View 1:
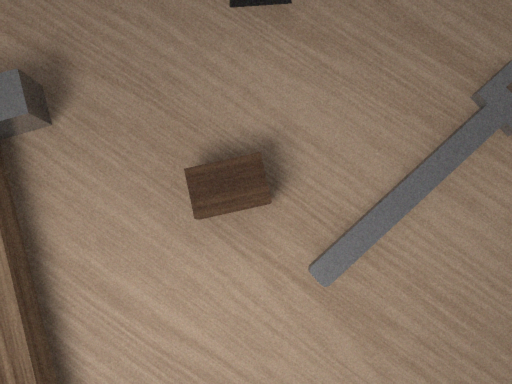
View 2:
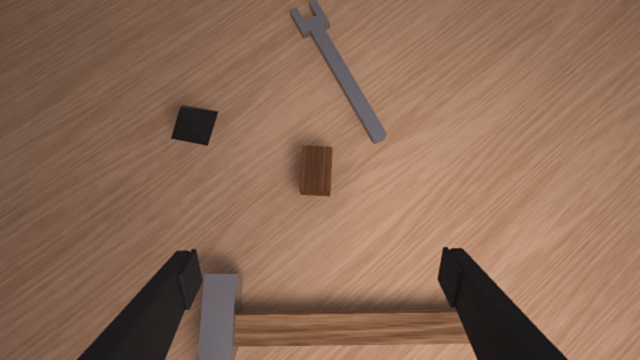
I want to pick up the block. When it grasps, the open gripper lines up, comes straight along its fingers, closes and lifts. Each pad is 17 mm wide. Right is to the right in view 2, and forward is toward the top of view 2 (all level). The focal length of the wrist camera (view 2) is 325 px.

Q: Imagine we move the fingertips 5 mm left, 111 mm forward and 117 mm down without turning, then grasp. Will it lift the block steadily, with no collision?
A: No.
